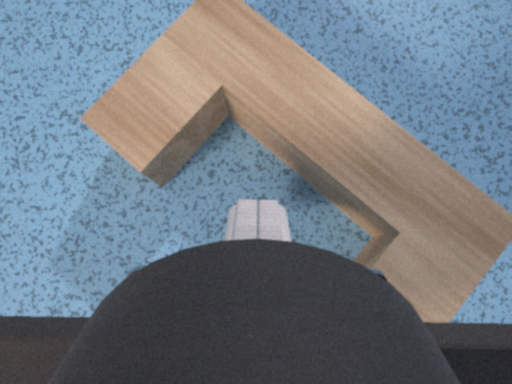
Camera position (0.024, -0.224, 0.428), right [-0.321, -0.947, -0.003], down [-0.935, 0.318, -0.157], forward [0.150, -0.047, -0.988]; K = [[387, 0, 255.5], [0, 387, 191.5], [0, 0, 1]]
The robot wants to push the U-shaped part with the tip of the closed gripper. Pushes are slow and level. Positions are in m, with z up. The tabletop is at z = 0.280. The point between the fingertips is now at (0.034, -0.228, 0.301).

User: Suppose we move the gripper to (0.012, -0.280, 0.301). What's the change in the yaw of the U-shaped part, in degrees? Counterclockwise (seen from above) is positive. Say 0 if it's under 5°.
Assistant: 17

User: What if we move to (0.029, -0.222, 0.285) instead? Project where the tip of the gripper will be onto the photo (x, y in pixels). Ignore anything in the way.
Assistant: (248, 242)
